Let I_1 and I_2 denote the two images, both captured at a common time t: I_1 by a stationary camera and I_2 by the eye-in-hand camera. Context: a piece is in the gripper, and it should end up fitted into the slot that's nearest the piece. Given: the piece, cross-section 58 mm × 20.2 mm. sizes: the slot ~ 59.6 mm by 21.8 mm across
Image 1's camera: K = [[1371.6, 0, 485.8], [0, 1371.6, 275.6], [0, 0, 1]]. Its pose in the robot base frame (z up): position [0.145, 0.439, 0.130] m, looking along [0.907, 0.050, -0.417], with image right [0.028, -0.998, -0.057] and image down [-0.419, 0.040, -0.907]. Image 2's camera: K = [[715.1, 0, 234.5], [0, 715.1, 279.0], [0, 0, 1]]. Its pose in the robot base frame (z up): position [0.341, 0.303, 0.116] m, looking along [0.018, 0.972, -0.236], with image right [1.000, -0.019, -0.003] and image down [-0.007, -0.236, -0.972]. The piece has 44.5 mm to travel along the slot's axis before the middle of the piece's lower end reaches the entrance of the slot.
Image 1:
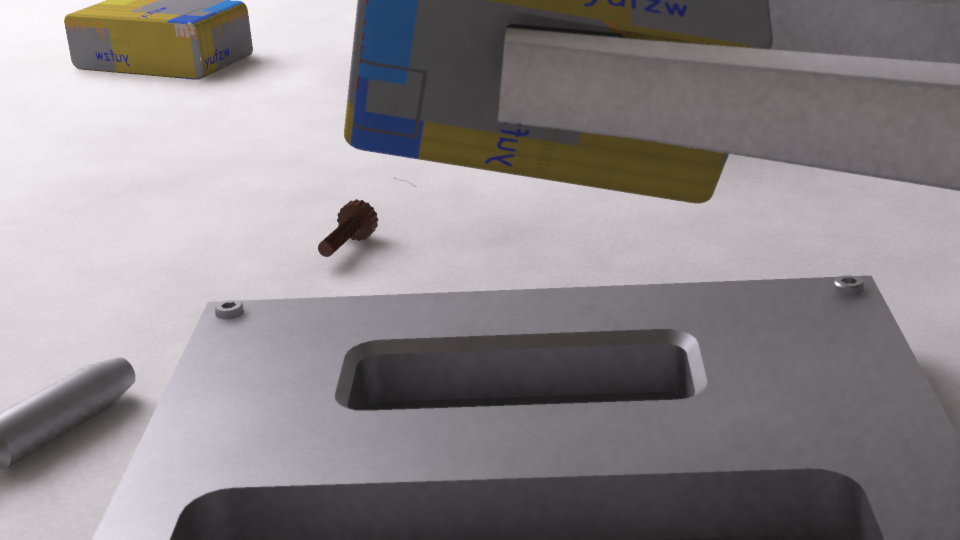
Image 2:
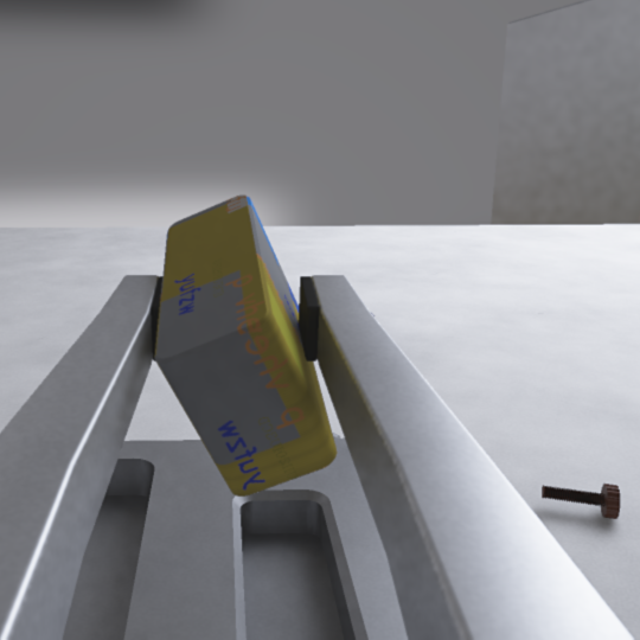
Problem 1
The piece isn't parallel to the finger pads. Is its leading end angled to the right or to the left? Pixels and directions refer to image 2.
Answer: right
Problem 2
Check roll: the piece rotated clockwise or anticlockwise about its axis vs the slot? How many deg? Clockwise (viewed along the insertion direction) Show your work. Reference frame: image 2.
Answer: Across its leading end, its midline runs from [229, 402] to [313, 370]
Matched to the slot, that would run from [229, 403] to [313, 370]
So it's rolled about 1° clockwise
Final answer: 1° clockwise
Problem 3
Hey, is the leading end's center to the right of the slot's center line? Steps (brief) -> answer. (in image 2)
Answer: Leading end at [270, 386], slot at [290, 562]
Gap along the axis ≈ 44.5 mm
Pushed straight in, it lands at [268, 573]
Its miss has a component of 21.6 px to the left
Scale that way ≈ 4.44 px/mm
Offset = 21.6 / 4.44 = 4.9 mm
Final answer: no
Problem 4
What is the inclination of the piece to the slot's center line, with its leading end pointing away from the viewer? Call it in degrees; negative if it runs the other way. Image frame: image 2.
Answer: 16
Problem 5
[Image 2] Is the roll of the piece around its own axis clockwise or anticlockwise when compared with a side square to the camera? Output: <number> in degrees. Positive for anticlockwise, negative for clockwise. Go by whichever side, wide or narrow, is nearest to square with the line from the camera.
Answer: -10
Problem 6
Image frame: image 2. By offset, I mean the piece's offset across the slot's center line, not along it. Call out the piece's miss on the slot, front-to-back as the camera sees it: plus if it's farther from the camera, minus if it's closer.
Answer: -4.4 mm
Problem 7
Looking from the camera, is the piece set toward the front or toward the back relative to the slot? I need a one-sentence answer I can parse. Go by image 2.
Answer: It is set toward the front.
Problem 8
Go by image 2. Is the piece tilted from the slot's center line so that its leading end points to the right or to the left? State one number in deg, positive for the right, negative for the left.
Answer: 22
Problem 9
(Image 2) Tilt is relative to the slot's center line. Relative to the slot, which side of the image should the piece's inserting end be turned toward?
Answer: Left
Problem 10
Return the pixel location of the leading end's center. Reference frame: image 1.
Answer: [531, 135]
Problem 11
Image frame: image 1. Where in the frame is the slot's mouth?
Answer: [520, 368]
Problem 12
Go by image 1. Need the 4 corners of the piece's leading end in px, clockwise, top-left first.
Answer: [361, 67], [704, 123], [709, 205], [345, 147]
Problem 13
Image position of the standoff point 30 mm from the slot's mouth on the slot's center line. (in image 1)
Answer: [511, 209]
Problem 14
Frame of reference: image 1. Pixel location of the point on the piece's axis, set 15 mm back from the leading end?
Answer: [549, 62]
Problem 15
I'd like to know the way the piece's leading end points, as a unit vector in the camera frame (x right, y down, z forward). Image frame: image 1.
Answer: [-0.15, 0.65, 0.74]
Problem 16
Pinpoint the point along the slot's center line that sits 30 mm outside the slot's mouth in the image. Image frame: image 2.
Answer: [292, 441]
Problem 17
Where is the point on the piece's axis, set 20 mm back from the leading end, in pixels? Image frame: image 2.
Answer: [232, 310]
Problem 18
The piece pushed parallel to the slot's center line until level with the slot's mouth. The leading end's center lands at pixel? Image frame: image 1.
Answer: [542, 381]
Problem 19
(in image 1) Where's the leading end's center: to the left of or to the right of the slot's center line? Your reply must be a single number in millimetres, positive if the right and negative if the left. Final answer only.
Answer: 3.8
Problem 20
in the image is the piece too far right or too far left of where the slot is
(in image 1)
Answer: too far right
